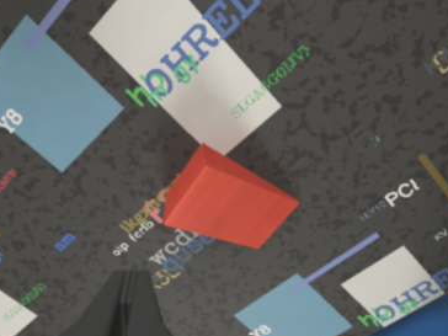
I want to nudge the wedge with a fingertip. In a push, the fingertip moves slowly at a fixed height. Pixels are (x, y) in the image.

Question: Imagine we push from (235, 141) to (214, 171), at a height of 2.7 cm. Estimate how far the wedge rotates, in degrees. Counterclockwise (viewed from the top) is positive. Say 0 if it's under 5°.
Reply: 15
